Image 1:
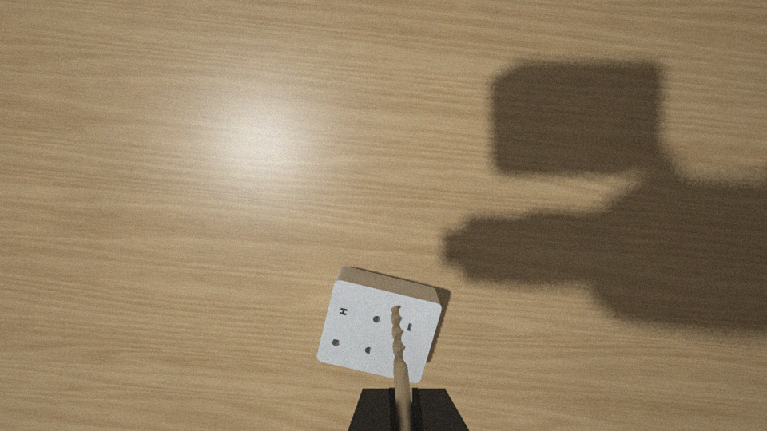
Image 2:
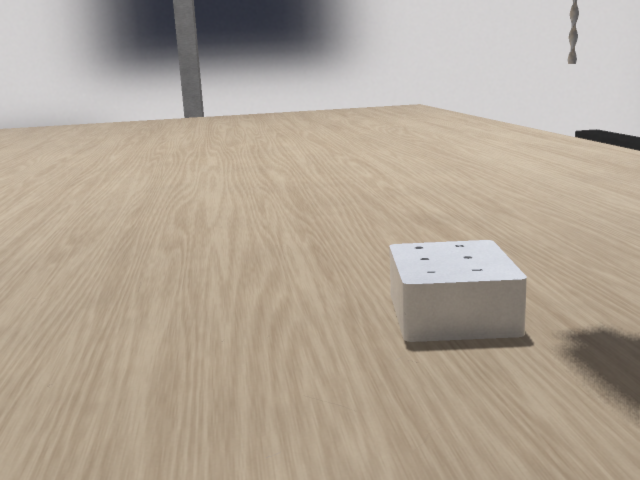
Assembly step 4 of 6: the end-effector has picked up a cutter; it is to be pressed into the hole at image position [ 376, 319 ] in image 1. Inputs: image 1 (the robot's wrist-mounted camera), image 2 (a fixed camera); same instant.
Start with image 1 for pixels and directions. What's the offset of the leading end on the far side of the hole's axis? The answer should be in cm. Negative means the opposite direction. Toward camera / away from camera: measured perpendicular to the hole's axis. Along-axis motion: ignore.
-3.66

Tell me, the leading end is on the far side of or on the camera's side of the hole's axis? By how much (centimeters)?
3.66 cm to the camera's side
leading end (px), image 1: (396, 308)
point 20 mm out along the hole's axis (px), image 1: (375, 340)
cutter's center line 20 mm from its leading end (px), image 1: (398, 342)
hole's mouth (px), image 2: (467, 257)
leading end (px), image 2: (572, 63)
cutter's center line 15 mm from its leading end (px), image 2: (574, 20)
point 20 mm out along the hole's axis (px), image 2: (468, 206)
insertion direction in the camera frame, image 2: [0.05, 0.96, 0.26]
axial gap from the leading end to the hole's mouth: 7.00 cm
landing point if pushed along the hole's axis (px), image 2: (563, 251)
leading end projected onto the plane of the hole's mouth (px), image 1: (391, 245)

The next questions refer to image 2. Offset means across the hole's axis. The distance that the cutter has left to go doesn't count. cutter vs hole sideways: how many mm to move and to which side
35.2 mm, left

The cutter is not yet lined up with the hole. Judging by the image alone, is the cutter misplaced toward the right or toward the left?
Toward the right
